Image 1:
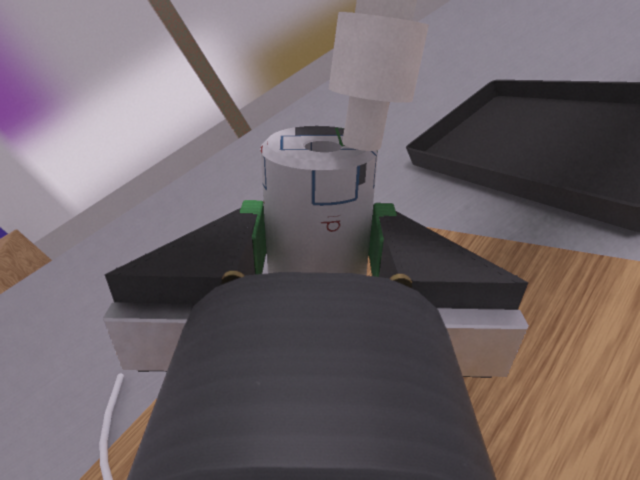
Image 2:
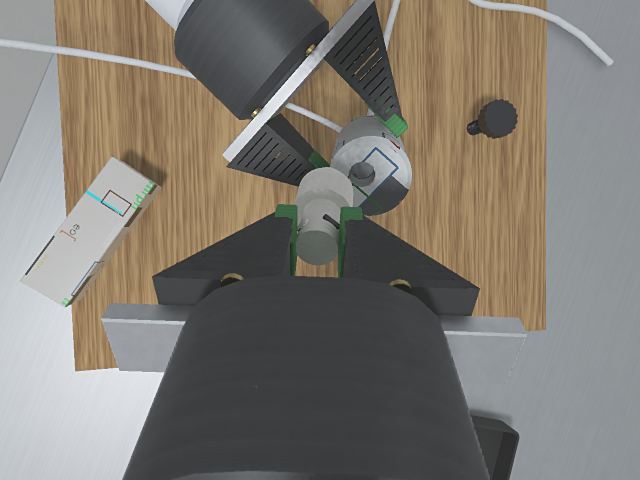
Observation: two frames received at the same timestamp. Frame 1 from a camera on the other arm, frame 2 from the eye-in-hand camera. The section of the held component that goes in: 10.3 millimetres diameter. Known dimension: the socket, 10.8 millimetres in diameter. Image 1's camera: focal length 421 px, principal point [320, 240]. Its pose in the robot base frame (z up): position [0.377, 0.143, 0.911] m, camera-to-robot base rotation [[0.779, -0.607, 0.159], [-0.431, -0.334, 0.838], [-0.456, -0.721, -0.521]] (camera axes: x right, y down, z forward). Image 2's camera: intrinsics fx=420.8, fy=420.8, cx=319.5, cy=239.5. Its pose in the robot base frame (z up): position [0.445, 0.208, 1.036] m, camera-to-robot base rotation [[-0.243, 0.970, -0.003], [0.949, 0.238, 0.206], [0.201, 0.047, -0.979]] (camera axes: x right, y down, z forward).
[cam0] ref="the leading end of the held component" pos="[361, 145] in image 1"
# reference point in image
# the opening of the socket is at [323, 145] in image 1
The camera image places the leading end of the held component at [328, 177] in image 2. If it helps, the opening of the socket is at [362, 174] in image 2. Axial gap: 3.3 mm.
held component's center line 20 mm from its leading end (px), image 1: [375, 65]
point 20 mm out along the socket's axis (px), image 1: [324, 71]
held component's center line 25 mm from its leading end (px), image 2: [323, 208]
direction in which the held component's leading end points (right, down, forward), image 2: [0.09, -0.56, 0.82]
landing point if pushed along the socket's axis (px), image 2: [328, 175]
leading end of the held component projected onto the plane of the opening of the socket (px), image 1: [360, 157]
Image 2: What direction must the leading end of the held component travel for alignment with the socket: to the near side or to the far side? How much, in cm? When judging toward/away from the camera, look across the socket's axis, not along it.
near side, 0.18 cm
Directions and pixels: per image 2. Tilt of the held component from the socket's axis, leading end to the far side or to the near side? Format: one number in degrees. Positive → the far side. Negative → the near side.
-9
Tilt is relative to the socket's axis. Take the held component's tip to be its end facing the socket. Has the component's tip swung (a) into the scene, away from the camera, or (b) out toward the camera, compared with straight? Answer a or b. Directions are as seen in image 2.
b
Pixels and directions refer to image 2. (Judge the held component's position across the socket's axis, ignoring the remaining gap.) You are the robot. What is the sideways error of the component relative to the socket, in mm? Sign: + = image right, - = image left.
-13.7 mm
